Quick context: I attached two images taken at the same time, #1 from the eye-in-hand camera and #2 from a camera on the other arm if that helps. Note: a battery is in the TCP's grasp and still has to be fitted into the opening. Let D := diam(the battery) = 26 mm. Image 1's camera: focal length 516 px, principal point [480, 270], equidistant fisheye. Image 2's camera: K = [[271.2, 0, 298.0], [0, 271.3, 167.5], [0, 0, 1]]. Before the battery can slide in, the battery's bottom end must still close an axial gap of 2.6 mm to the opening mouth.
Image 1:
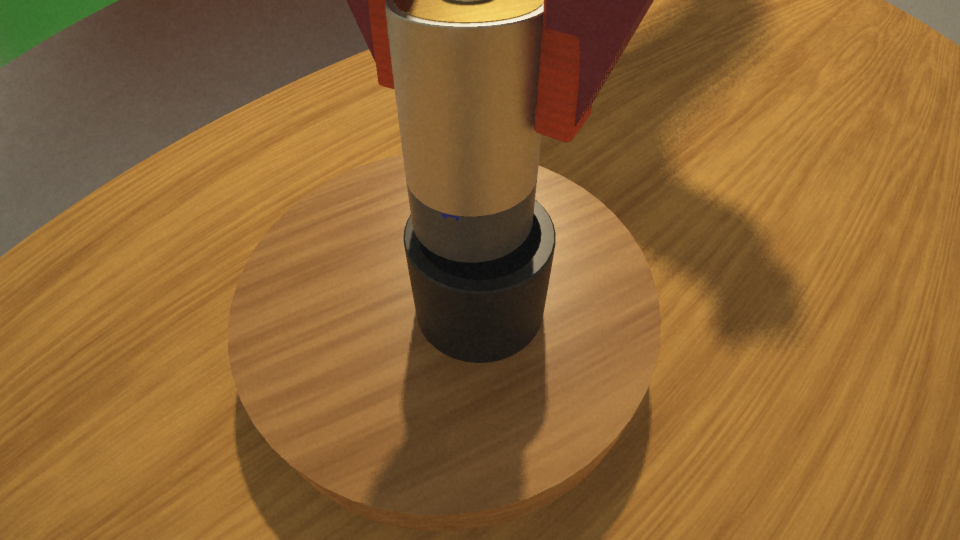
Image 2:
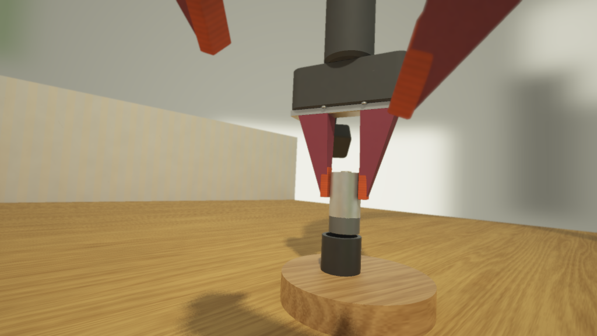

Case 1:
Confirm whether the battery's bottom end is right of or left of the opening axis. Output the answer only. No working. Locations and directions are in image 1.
Left

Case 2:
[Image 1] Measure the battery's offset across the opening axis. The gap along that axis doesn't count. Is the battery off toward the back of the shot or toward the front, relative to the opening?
Toward the back

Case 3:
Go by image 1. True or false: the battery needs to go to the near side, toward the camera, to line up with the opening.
True
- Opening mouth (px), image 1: [479, 231]
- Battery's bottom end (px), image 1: [472, 217]
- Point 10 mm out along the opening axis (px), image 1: [479, 197]
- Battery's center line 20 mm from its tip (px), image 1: [471, 143]
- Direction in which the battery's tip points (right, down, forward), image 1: [0.00, 0.63, 0.78]
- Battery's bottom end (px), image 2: [343, 232]
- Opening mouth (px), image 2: [341, 234]
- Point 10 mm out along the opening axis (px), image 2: [342, 222]
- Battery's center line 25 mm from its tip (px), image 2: [344, 202]
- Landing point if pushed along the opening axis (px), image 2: [343, 235]
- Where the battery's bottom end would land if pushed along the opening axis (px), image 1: [472, 225]

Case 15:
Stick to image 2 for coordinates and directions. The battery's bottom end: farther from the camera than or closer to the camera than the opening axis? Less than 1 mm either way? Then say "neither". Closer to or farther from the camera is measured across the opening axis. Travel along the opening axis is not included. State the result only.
Closer

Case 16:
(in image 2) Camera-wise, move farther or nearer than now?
Farther
